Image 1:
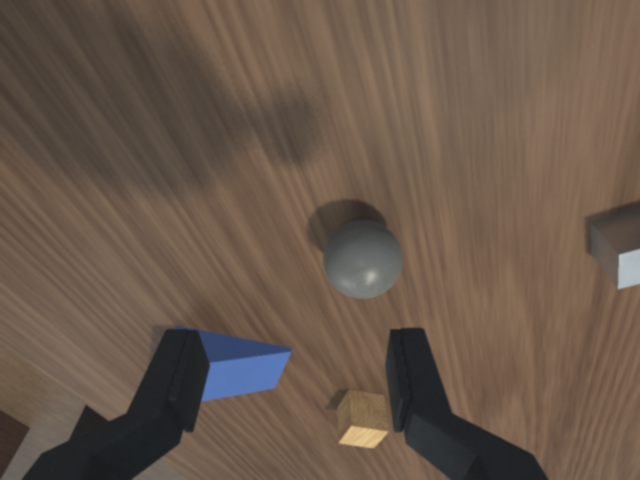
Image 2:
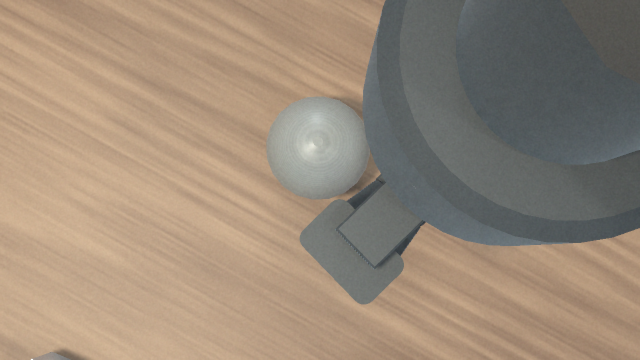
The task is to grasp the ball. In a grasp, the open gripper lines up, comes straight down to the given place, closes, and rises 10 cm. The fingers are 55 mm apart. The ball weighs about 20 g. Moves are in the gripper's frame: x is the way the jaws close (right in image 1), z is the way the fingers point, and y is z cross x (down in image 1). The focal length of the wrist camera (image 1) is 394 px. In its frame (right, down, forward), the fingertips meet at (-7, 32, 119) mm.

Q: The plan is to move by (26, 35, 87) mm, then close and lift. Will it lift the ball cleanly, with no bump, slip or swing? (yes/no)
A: yes

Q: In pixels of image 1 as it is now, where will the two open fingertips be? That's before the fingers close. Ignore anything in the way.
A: (305, 247) and (410, 246)
